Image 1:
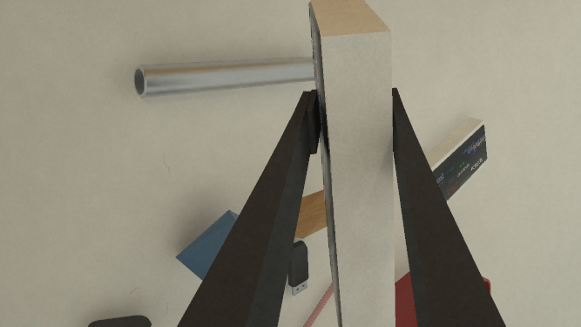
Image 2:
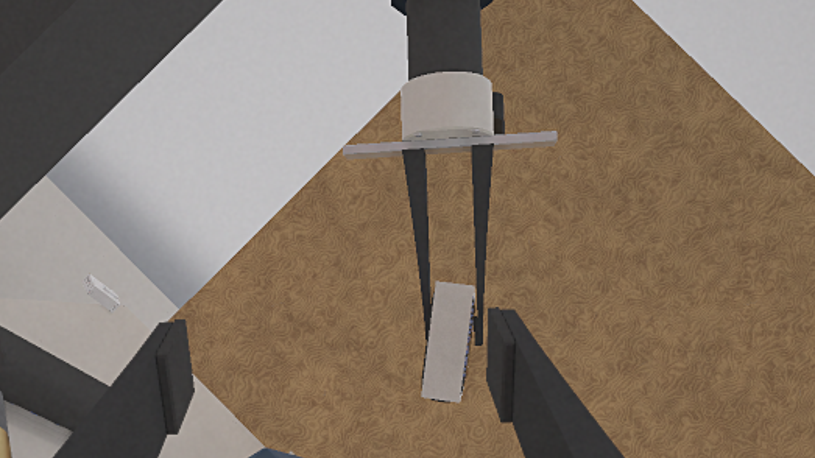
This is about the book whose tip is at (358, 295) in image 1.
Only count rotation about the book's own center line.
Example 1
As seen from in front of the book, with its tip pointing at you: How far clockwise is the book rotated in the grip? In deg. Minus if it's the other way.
9.2
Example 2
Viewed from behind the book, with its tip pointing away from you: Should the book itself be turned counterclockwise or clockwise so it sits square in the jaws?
clockwise
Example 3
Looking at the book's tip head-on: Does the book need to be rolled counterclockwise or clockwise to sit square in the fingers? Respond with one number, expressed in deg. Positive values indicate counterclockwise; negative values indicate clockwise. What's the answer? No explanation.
9.2
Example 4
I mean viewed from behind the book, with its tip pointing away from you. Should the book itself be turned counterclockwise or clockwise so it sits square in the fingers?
clockwise
